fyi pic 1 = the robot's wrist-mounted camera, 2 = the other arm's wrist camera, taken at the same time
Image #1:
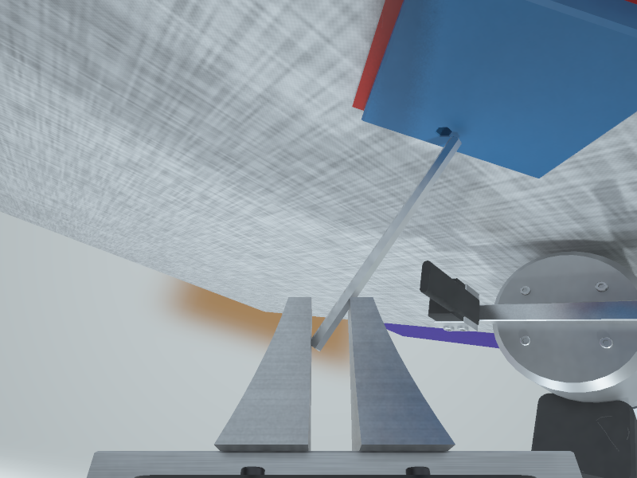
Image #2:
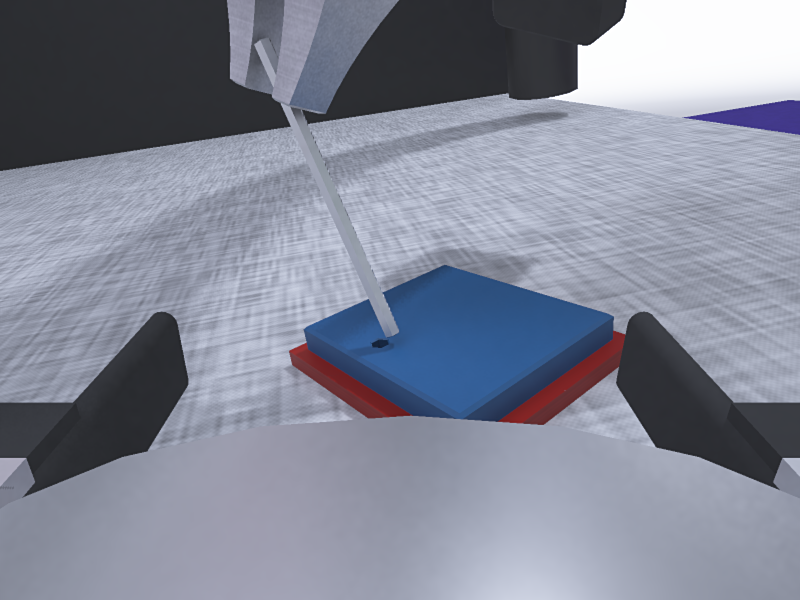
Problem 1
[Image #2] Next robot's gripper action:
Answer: Swing the grasped part's tail end 15° right and 12° to the near side, pivoting on its tip. Turn it 6° counterclockwise, as seen from its tail end. Move the grasped part 4.1 mm left and 2.2 mm to the far side. Then push it straight in.
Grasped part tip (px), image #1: [456, 140]
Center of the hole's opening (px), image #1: [443, 132]
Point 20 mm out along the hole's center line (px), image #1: [432, 181]
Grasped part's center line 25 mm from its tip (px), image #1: [417, 196]
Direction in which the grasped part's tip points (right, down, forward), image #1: [0.58, -0.79, 0.20]
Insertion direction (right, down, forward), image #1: [0.28, -0.91, 0.30]
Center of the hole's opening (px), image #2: [379, 342]
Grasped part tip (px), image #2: [393, 334]
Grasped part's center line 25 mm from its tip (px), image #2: [357, 254]
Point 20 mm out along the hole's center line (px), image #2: [369, 280]
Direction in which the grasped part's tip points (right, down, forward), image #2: [0.39, 0.89, 0.22]
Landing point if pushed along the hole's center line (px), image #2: [394, 344]
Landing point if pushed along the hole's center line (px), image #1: [457, 132]
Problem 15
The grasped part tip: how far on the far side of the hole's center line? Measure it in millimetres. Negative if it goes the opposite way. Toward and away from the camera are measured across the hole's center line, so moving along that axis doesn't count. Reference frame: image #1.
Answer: -0.9
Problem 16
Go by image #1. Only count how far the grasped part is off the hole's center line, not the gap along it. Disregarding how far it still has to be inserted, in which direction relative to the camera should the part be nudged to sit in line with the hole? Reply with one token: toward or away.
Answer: away
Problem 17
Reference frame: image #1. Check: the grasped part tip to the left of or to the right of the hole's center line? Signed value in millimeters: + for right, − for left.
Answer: 4.6
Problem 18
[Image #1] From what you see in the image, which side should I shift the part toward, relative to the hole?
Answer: The left
